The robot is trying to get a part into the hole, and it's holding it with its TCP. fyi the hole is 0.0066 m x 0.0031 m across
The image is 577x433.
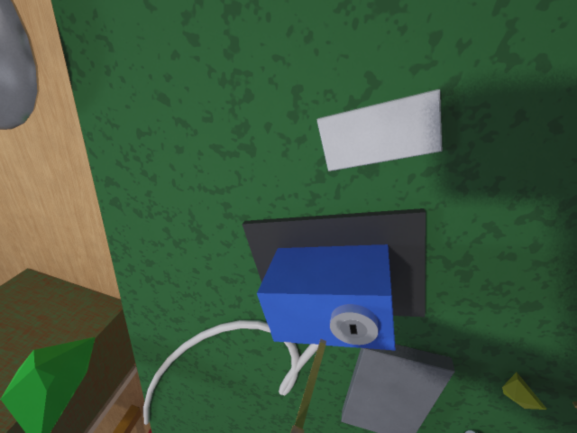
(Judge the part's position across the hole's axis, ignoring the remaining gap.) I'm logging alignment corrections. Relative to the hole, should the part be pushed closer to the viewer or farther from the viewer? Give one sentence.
It should be pushed farther from the viewer.
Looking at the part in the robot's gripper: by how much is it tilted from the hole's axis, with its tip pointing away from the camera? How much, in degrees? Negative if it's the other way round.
-1
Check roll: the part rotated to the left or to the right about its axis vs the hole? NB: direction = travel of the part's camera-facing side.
right
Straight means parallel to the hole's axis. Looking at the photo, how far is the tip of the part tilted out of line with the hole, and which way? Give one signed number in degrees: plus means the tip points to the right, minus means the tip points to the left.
6°
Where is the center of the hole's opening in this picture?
(353, 329)
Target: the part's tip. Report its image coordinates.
(323, 340)
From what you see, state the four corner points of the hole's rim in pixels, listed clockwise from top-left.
(349, 323), (356, 324), (357, 334), (350, 334)
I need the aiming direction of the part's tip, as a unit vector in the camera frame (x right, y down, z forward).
[0.34, -0.50, 0.80]
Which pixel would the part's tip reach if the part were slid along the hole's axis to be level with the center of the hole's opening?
(327, 313)
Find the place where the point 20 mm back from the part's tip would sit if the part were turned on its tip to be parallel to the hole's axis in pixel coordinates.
(315, 389)
